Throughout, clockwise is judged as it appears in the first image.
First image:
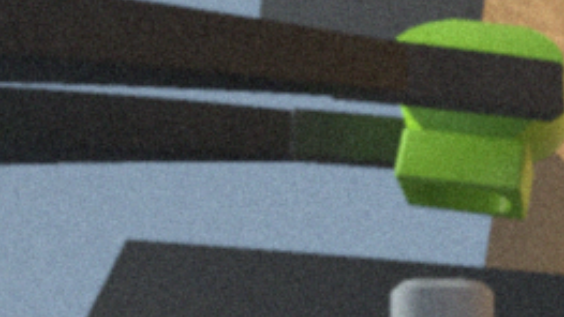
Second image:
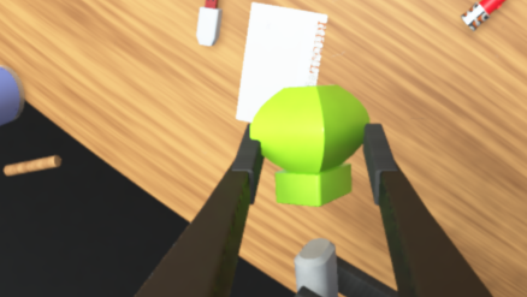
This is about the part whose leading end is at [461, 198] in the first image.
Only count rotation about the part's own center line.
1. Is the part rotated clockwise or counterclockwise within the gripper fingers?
counterclockwise
